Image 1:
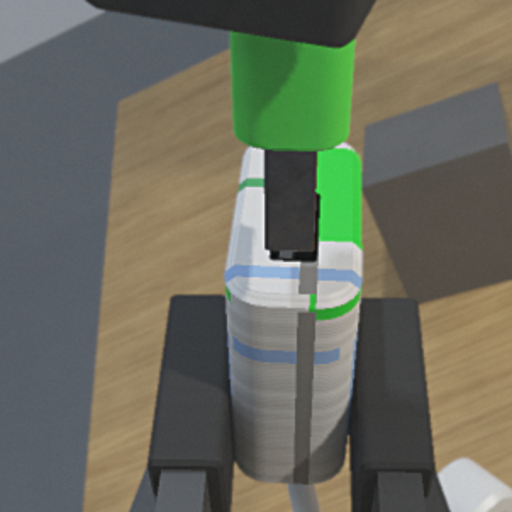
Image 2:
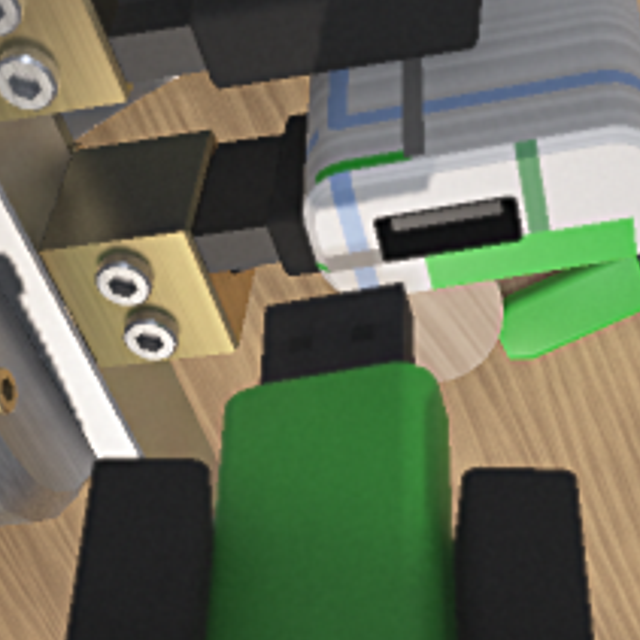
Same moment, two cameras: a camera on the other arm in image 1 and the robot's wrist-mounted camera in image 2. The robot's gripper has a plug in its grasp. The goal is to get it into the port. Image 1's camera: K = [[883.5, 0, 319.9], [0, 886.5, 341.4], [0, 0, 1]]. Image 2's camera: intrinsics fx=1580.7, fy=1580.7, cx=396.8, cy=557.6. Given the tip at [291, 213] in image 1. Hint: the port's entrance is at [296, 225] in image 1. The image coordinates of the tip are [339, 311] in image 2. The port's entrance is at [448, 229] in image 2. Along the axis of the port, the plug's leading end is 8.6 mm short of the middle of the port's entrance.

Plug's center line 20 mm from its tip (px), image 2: [335, 487]
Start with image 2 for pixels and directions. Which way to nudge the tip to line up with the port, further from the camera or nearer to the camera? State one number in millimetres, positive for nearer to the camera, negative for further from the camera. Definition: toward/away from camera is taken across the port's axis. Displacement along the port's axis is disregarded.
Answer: +1.7
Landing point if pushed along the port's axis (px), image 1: [290, 281]
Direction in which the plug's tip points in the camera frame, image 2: [-0.01, -0.77, 0.63]
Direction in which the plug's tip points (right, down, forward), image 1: [-0.04, 0.71, 0.70]
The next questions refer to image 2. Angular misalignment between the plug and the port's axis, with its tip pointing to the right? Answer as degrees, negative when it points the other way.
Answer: 0
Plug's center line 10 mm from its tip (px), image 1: [292, 120]
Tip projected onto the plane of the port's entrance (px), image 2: [341, 245]
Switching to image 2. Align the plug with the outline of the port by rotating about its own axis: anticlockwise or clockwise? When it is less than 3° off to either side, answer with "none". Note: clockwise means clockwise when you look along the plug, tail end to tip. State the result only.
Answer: none
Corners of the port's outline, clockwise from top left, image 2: [371, 218], [516, 193], [525, 241], [383, 264]
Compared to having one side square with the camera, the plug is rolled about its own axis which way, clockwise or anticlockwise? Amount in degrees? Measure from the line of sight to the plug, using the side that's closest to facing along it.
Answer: 15° anticlockwise
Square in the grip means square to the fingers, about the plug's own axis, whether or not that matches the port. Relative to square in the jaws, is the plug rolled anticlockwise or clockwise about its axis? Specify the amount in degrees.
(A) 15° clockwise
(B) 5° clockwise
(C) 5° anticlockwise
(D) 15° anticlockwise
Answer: D
